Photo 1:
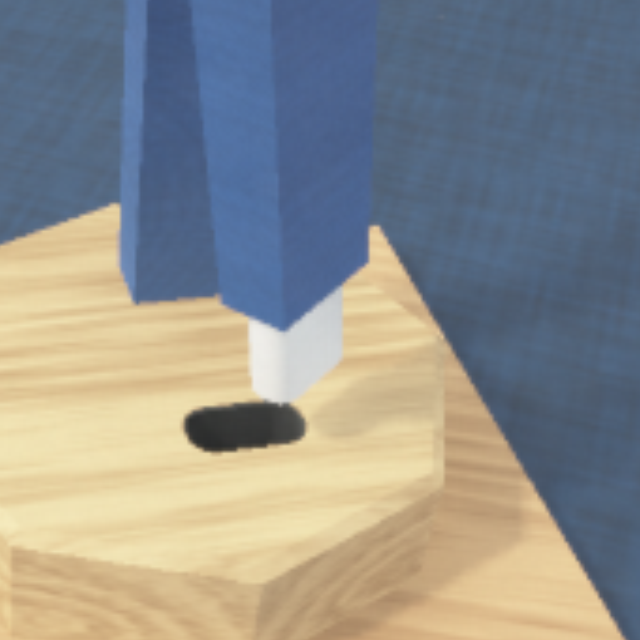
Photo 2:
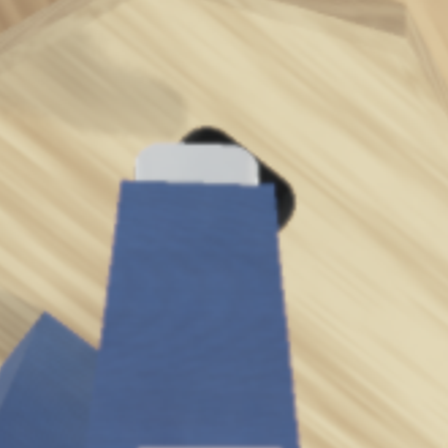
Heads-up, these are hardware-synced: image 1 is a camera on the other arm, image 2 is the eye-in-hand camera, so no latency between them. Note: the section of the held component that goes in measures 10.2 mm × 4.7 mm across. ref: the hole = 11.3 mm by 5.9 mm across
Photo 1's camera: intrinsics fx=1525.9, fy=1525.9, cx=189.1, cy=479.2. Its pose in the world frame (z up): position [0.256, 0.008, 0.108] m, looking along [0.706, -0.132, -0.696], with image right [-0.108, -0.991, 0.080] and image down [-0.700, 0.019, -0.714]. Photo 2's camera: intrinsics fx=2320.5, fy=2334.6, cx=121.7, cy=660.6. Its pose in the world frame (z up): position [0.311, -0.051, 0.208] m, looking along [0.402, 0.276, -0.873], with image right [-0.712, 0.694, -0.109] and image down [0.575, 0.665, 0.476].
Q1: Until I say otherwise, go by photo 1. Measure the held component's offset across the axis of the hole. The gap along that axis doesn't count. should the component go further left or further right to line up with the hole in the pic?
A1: further left
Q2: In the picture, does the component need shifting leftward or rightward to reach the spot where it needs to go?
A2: It needs shifting leftward.
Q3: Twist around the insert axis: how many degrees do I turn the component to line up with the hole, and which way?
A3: 35°, clockwise
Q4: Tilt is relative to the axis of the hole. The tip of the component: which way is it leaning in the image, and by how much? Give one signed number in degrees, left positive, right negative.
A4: -9°
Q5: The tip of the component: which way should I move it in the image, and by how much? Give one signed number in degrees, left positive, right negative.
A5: 9°
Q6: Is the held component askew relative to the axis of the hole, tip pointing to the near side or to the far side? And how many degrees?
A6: 0°
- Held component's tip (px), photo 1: (298, 371)
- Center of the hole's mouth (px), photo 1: (244, 425)
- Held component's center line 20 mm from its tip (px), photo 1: (292, 184)
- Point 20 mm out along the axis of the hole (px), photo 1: (269, 253)
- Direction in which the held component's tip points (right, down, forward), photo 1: [0.07, 0.73, 0.68]
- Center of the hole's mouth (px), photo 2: (232, 184)
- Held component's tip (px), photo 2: (195, 169)
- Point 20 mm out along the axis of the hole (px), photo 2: (216, 259)
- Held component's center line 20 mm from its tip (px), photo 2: (194, 279)
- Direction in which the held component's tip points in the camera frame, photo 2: [0.03, -0.59, 0.81]
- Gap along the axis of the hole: 7 mm
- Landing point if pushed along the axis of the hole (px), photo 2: (202, 146)
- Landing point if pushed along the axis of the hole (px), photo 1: (288, 426)
